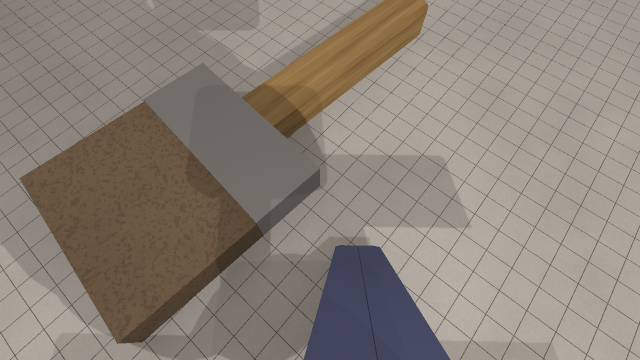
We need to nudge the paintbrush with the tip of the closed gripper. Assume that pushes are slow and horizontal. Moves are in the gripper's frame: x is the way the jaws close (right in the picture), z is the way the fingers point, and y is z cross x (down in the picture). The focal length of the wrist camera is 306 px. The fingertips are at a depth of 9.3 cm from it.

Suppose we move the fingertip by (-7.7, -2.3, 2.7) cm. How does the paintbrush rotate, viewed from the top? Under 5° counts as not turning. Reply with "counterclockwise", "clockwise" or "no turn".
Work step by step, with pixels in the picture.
The push goes from (356, 251) to (140, 149).
In the picture, it goes mostly left.
The center of mass is at (239, 136).
The push's line passes below the center of mass.
Pushing left, below the center of mass, turns it clockwise.
Answer: clockwise

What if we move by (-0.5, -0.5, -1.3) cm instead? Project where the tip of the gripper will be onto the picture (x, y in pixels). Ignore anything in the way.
(344, 265)

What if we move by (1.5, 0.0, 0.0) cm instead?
(407, 252)

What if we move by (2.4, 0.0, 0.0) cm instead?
(435, 253)
